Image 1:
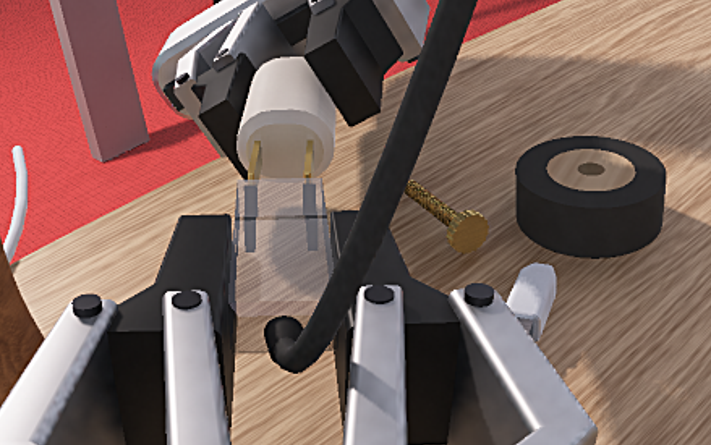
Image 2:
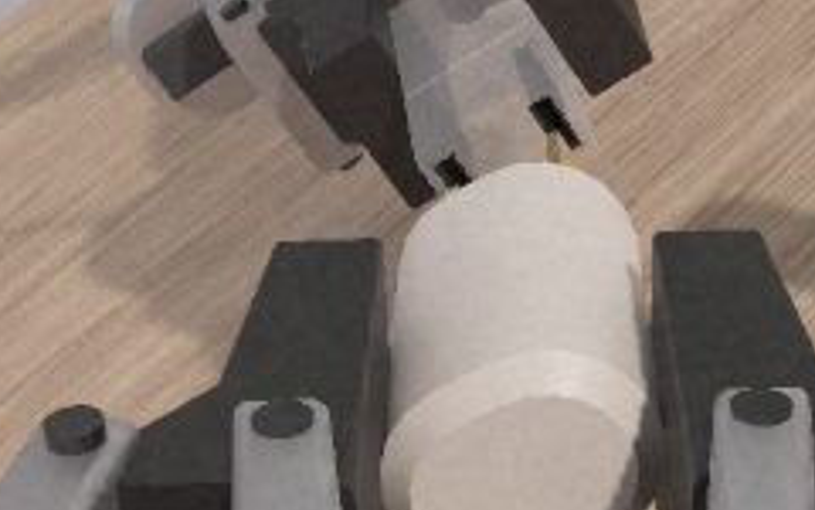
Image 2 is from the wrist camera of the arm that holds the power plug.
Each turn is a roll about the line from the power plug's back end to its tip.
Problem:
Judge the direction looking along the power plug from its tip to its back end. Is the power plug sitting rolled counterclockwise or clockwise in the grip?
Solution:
Clockwise
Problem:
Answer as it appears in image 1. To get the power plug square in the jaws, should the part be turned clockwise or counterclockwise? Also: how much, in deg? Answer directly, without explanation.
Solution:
29° counterclockwise
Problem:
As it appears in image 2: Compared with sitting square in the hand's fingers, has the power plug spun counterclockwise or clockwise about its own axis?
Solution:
Counterclockwise
